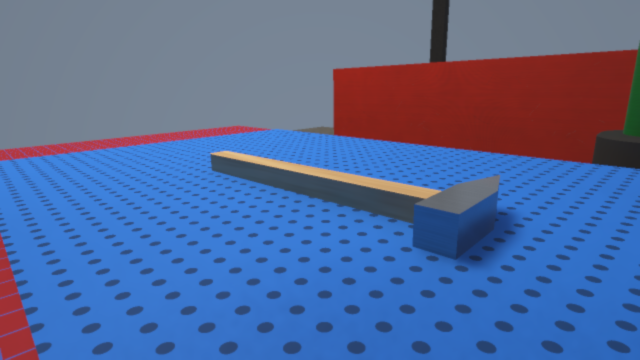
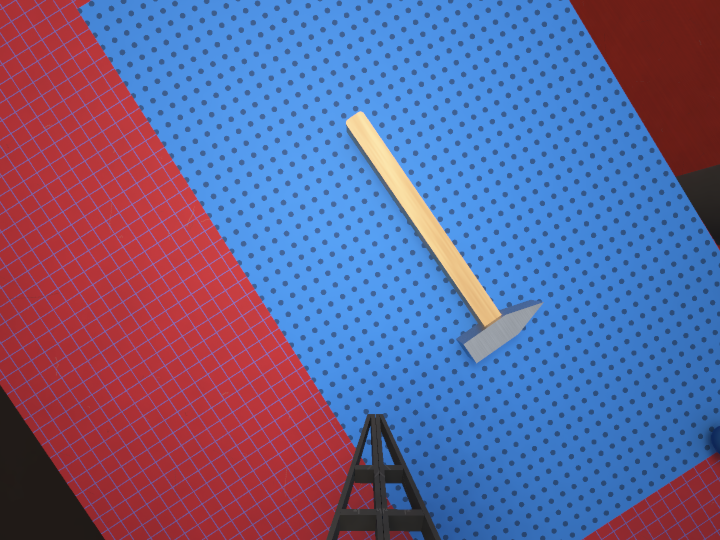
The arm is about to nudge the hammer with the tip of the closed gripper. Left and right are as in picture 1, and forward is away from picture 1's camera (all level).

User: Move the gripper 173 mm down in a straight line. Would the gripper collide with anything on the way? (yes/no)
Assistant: yes
